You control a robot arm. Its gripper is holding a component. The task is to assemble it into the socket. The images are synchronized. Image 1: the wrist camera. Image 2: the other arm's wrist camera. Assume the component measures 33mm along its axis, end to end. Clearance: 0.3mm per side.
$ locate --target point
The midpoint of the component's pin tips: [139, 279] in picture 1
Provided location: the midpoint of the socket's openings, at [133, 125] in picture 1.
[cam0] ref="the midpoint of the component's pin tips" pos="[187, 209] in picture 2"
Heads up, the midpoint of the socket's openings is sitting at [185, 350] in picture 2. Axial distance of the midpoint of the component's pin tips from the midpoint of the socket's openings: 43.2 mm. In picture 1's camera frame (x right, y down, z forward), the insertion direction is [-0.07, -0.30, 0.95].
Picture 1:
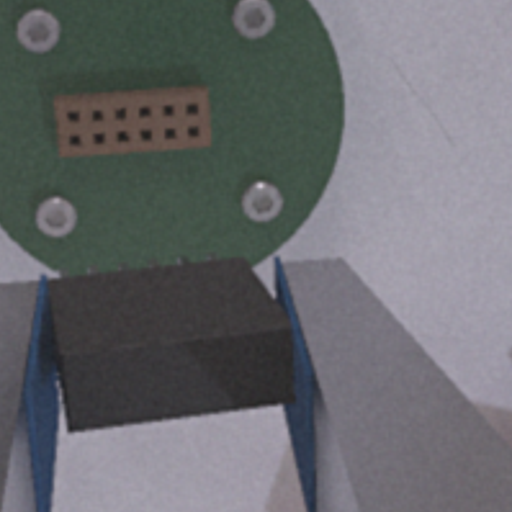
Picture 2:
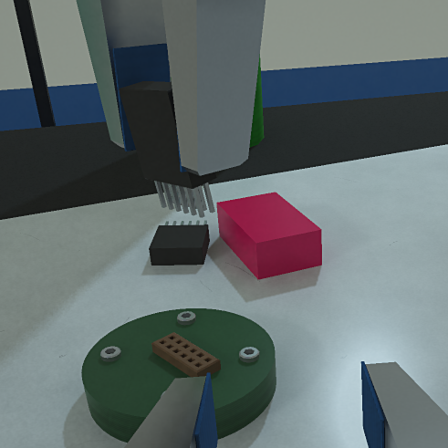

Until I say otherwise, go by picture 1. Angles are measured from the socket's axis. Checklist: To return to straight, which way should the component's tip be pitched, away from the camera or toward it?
The tip should be pitched 5.3° toward the camera.
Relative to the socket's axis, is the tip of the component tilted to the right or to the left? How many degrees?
Left, 6.5°
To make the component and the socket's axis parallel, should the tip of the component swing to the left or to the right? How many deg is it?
Right, 6.5°
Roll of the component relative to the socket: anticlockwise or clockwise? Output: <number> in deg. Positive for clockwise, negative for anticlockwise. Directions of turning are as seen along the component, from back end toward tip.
0.0
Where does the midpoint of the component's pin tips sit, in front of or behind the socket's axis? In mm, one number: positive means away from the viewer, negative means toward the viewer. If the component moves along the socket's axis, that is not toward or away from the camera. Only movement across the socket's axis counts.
7
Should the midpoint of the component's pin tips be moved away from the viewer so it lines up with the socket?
No
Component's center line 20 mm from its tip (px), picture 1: [162, 334]
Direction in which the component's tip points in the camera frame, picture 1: [-0.18, -0.20, 0.96]
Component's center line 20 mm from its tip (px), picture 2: [168, 136]
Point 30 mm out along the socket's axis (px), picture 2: [173, 260]
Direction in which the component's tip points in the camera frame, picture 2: [0.15, 0.85, 0.50]
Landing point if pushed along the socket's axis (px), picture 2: [203, 341]
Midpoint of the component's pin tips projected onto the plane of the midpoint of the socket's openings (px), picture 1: [136, 168]
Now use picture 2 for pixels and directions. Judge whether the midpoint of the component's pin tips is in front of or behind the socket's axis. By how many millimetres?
Behind, 4 mm
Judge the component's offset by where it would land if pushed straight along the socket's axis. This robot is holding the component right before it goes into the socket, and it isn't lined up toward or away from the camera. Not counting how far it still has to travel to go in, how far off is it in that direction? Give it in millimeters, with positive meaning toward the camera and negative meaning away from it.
-4 mm
